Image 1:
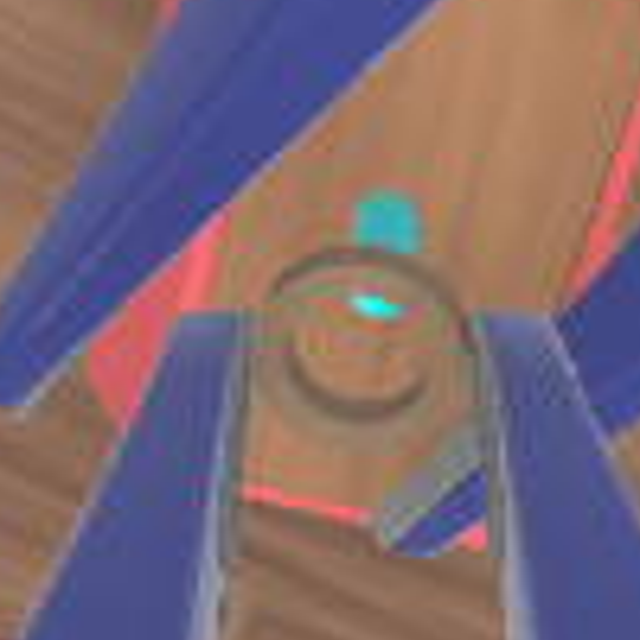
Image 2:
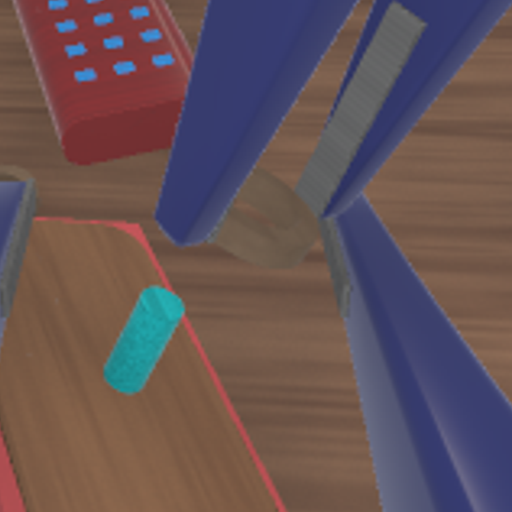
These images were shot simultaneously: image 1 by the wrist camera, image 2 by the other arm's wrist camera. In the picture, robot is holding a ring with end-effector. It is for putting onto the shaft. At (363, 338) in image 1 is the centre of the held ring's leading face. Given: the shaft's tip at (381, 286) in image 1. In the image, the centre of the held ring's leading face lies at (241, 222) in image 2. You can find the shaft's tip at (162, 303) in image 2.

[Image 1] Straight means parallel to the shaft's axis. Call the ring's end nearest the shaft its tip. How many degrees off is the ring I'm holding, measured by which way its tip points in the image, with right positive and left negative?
6°
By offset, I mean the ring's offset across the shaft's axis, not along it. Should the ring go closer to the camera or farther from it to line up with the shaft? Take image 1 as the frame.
Farther
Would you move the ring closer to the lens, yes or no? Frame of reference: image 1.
No
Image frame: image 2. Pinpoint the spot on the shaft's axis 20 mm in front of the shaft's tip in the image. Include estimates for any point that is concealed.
(212, 209)
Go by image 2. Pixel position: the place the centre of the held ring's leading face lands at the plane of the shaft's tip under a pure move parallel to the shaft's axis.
(186, 321)
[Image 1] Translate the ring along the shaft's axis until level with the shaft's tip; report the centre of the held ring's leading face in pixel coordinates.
(367, 249)
